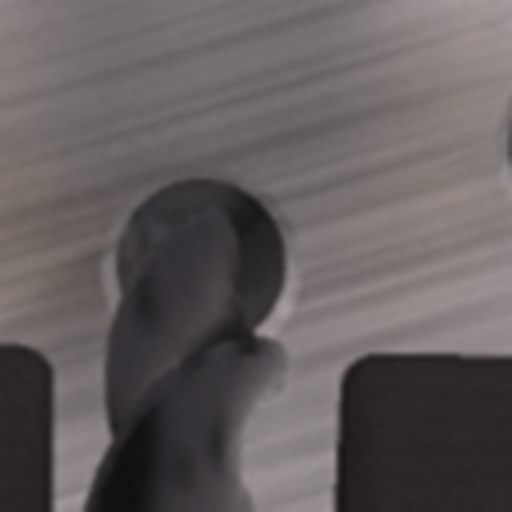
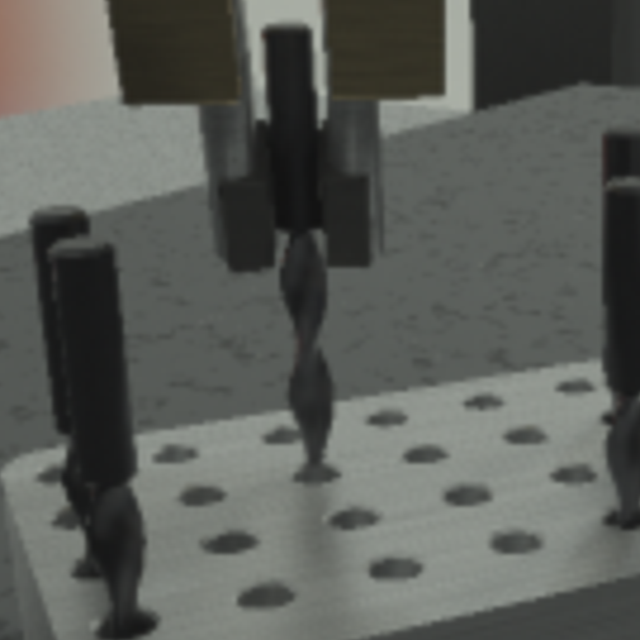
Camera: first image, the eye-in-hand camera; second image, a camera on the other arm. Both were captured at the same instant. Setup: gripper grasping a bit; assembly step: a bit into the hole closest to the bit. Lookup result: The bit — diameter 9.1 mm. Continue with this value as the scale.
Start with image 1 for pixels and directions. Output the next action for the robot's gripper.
It's lined up and straight, so slide it straight in.
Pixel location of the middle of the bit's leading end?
[200, 290]
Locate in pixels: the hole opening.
[201, 268]
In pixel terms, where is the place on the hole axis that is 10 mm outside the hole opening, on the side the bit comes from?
[200, 326]
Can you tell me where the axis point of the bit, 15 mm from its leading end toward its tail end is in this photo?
[198, 387]
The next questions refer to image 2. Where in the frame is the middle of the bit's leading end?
[315, 457]
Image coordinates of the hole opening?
[316, 473]
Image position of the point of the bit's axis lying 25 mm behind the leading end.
[307, 336]
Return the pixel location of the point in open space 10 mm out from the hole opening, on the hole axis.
[313, 425]
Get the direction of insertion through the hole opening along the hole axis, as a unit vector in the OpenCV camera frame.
[0.00, 0.94, 0.34]
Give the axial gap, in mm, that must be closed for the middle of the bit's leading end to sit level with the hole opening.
3 mm
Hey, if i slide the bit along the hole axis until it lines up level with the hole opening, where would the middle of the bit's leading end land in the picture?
[316, 473]
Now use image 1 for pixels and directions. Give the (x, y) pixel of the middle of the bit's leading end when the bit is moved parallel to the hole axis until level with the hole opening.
[201, 271]
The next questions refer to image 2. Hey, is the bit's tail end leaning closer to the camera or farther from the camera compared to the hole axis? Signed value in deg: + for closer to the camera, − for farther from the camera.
0
